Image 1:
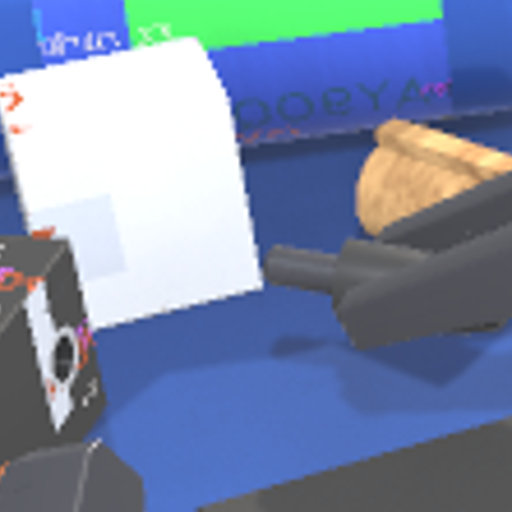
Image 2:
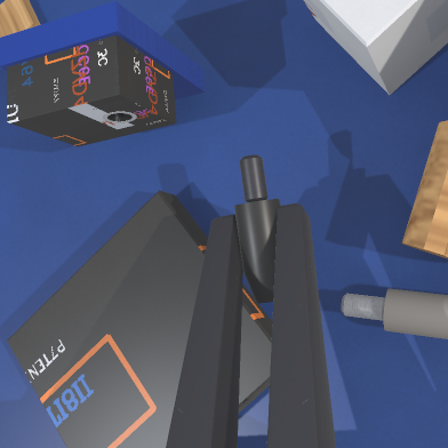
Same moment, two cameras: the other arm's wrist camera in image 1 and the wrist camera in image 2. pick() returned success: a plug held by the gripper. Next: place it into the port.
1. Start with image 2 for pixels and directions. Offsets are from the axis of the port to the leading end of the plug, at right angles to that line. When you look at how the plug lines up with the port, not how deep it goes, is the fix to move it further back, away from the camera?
Yes
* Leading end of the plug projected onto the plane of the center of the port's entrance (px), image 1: (161, 258)
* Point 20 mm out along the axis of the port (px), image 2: (124, 195)
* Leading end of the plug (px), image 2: (250, 156)
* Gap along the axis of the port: 15.5 mm
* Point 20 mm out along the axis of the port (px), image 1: (212, 366)
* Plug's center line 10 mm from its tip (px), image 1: (337, 275)

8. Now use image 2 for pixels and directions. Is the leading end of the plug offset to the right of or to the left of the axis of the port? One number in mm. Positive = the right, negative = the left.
+30.3

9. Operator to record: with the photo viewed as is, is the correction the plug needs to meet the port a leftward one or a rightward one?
Leftward

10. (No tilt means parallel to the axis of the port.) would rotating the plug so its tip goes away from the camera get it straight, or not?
yes

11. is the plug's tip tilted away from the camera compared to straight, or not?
no
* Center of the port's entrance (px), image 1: (63, 358)

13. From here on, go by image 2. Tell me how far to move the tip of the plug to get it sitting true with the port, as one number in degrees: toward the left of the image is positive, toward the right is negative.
-3°

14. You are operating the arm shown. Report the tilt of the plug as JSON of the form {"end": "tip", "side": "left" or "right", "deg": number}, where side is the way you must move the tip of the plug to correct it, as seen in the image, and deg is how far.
{"end": "tip", "side": "right", "deg": 3}
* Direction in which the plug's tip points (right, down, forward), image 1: [-0.98, -0.16, 0.14]
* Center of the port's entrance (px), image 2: (119, 117)
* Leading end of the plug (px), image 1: (267, 263)
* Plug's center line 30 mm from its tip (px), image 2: (268, 283)
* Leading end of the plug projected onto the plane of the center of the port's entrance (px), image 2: (243, 94)
